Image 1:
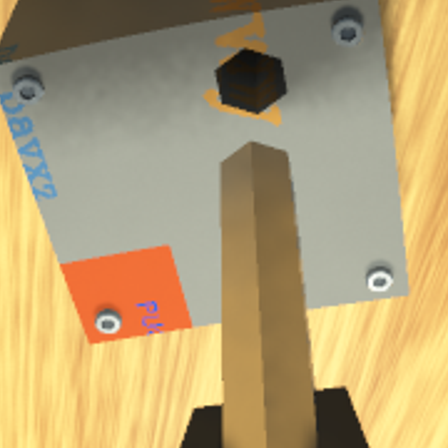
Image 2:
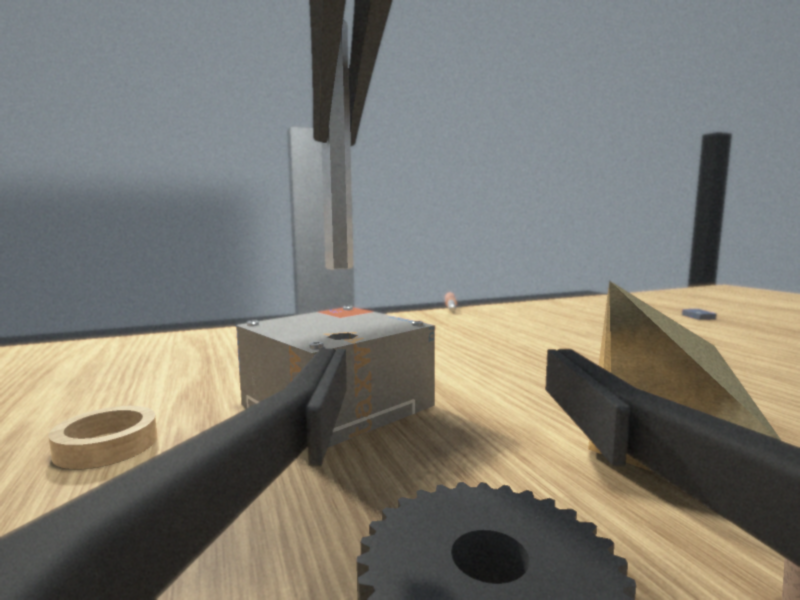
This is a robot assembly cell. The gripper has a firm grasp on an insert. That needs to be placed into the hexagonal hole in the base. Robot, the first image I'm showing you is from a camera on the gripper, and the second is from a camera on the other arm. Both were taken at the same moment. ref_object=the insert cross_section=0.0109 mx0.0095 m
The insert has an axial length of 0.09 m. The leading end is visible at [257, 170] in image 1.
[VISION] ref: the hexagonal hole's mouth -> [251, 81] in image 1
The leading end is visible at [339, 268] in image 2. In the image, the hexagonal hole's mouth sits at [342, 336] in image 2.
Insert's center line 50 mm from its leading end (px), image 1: [272, 424]
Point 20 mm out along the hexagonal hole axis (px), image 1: [254, 141]
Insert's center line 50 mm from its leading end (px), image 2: [335, 135]
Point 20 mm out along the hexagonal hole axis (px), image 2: [341, 286]
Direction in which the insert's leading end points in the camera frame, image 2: [0.01, 0.99, 0.17]
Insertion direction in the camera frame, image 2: [0.01, 0.99, 0.17]
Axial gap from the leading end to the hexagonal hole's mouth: 27 mm
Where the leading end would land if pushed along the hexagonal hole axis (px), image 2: [341, 335]
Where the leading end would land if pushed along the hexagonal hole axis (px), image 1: [252, 85]
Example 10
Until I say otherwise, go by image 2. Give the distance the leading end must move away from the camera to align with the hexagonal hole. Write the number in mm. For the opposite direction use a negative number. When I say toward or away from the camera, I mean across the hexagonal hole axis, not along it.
-1
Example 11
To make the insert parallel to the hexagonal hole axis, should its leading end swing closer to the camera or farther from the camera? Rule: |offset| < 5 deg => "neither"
neither
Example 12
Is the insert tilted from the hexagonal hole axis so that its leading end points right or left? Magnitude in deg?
0 deg
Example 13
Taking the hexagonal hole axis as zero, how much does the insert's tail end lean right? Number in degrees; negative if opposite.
0
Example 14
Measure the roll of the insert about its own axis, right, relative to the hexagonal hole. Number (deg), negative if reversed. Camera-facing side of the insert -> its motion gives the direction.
0
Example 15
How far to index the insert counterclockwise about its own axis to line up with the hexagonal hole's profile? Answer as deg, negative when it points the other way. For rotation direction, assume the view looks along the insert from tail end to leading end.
0
